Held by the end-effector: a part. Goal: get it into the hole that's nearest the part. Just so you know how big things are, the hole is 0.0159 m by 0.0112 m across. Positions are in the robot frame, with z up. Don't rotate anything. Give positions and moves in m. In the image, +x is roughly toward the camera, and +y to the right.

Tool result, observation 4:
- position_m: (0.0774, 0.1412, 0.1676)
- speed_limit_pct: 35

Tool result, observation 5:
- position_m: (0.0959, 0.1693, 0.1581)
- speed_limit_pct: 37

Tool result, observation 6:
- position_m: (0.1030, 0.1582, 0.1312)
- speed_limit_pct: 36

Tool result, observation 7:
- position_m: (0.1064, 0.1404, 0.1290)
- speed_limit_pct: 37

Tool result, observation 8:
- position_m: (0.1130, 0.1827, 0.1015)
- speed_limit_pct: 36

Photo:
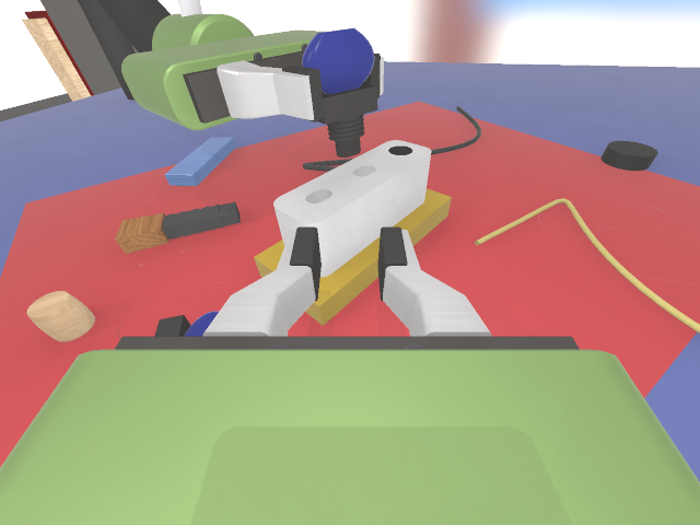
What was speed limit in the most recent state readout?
36%
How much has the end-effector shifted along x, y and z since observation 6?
(0.0100, 0.0245, -0.0297)
